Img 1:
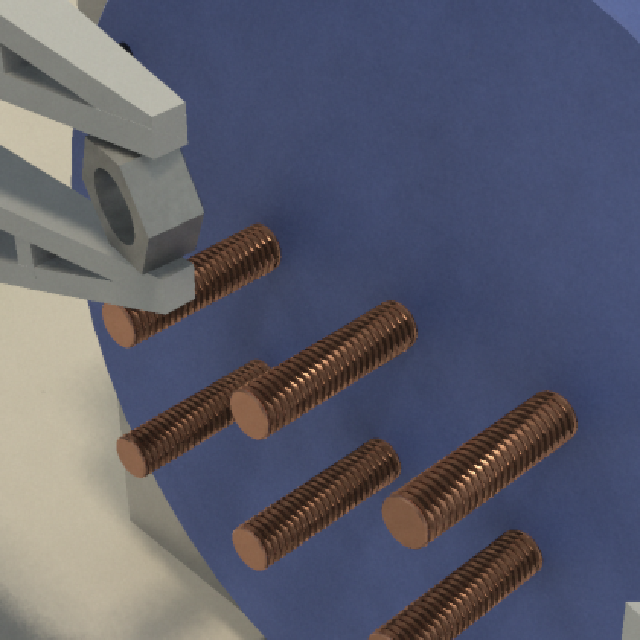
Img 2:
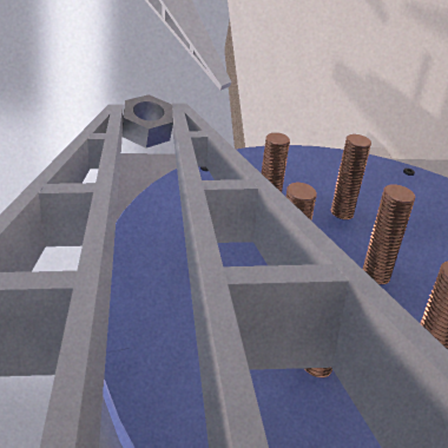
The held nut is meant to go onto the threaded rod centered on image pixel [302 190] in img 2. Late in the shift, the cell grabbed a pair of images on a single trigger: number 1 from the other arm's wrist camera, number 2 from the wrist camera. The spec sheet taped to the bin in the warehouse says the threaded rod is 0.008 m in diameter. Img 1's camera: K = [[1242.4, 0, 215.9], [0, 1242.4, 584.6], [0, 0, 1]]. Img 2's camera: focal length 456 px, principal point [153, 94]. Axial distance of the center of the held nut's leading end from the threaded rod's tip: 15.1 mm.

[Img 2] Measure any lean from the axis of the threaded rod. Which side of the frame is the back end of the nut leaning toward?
Right

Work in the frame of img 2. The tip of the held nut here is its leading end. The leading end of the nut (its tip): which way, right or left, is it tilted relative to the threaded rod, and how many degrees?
Left, 8°

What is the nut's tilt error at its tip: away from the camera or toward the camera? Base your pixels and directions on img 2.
The tip is off by 10° away from the camera.

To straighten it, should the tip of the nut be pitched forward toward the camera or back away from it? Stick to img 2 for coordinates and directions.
The tip should be pitched forward toward the camera.

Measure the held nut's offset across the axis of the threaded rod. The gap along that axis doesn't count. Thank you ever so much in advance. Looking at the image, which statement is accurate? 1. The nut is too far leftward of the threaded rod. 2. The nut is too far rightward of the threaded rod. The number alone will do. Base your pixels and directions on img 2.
1

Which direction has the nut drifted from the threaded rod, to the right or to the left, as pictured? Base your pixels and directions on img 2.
It has drifted to the left.
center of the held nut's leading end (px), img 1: [170, 181]
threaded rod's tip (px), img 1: [248, 415]
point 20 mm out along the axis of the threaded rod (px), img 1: [135, 484]
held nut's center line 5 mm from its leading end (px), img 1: [129, 200]
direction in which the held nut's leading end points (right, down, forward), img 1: [0.85, -0.47, 0.25]
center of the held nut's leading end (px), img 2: [146, 130]
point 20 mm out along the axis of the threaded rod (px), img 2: [313, 125]
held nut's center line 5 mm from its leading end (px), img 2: [148, 116]
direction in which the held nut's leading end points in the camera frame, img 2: [-0.12, 0.81, 0.57]
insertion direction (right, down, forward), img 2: [-0.01, 0.91, 0.42]
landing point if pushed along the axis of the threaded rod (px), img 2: [145, 177]
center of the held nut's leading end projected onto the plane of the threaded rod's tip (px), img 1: [275, 131]

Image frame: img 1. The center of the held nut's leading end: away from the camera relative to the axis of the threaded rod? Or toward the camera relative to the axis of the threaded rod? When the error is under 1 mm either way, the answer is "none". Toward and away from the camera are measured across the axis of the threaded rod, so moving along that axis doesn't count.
toward

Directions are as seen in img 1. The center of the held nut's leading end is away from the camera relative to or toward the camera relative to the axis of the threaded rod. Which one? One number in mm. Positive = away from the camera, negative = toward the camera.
-32.8

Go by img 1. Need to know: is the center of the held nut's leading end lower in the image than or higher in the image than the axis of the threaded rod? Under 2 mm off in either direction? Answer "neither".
higher
